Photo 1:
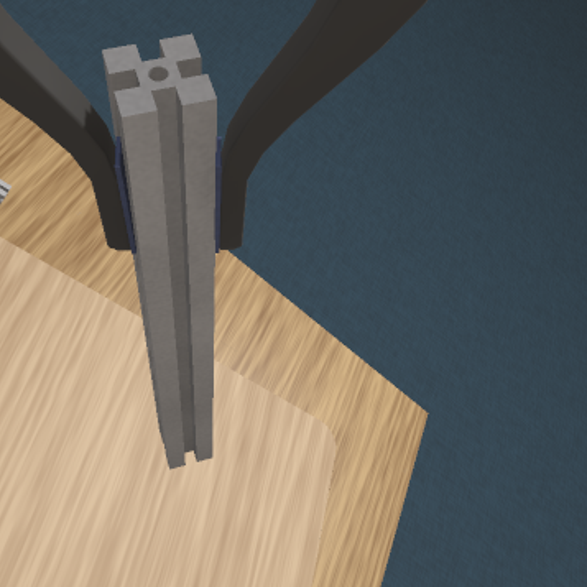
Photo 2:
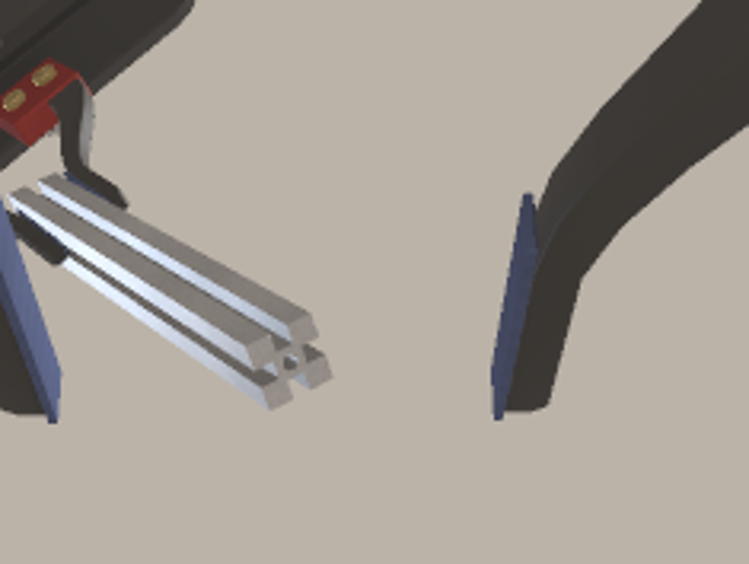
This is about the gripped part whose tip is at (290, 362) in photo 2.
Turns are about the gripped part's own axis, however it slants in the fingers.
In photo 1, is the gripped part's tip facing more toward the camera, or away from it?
away
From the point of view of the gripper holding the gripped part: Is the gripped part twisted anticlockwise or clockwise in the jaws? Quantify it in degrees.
15 degrees anticlockwise
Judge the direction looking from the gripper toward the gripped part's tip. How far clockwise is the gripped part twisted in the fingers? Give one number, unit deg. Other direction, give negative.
-15
